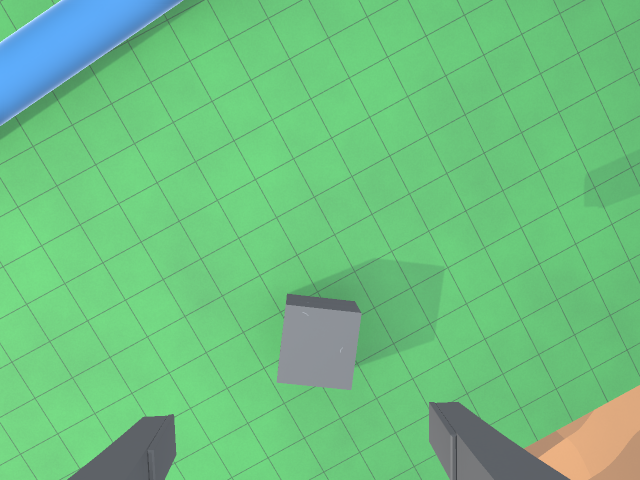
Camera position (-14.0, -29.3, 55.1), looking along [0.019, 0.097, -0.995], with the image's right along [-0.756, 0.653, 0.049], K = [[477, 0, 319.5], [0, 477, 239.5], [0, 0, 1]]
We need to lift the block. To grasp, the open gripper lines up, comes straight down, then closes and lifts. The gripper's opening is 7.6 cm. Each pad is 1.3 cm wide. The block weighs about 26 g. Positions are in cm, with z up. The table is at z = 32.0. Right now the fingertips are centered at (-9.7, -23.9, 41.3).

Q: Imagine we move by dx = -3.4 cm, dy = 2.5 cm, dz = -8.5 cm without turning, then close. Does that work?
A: No

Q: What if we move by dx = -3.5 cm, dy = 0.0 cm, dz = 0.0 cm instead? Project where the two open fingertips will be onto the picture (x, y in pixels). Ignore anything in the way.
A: (264, 357) and (516, 346)
